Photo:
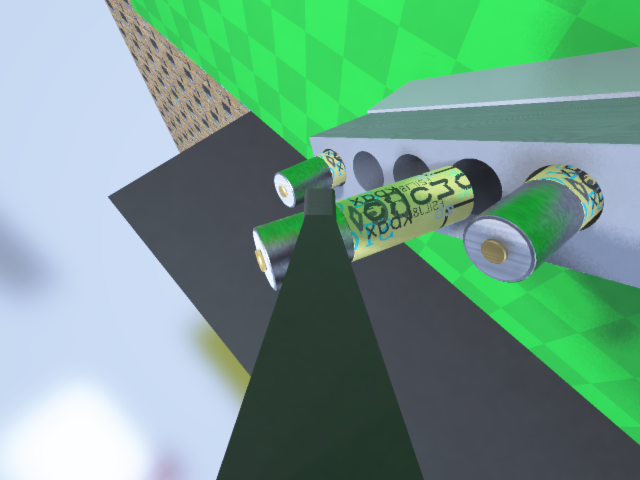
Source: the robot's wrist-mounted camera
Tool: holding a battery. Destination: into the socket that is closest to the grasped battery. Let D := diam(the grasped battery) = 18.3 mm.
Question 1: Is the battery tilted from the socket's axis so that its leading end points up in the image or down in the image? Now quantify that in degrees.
11 degrees down
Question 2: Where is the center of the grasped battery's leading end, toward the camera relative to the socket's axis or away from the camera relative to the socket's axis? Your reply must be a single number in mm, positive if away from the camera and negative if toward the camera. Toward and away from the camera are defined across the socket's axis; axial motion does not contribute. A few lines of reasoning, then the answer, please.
Leading end at (453, 193), socket at (472, 187)
Gap along the axis ≈ 10.3 mm
Pushed straight in, it lands at (472, 181)
Its miss has a component of 3.0 px toward the camera
Scale that way ≈ 2.47 px/mm
Offset = 3.0 / 2.47 = 1.2 mm
Final answer: -1.2
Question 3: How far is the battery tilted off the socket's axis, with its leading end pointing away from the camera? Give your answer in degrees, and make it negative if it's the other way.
-8
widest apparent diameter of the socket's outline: 61 px
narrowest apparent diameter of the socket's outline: 50 px
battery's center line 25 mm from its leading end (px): (387, 216)
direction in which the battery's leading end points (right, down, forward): [0.91, -0.32, 0.28]
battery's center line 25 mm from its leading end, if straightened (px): (400, 226)
